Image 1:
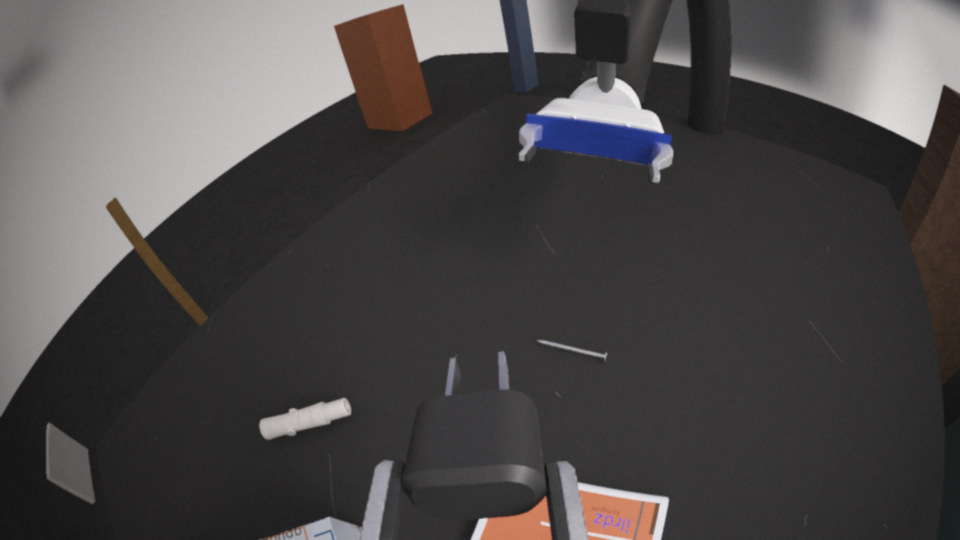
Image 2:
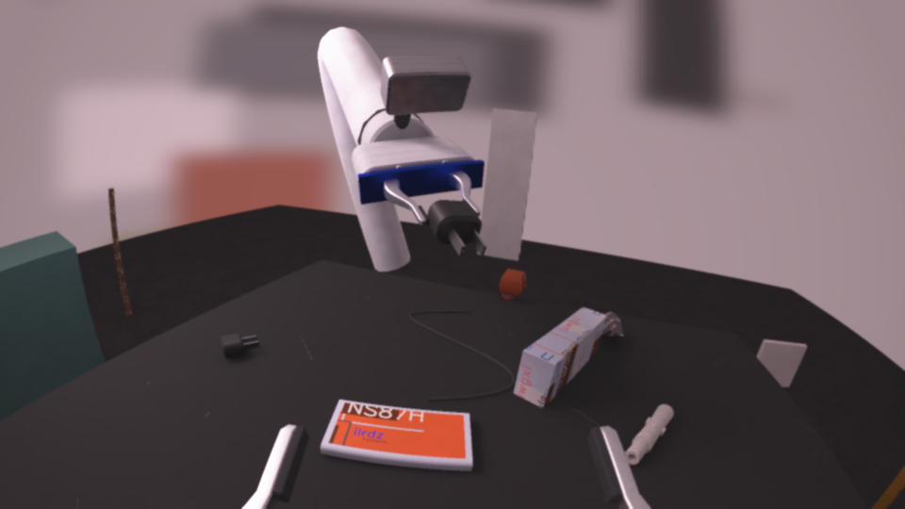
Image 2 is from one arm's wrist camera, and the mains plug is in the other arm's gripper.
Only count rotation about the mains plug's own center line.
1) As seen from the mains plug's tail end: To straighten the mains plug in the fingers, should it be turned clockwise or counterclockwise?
Clockwise
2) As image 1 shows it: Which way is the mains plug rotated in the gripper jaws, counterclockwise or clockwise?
Counterclockwise
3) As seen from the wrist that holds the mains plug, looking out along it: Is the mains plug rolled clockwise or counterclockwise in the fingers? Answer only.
Counterclockwise
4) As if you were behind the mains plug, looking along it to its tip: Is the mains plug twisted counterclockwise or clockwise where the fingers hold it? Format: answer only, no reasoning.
Counterclockwise
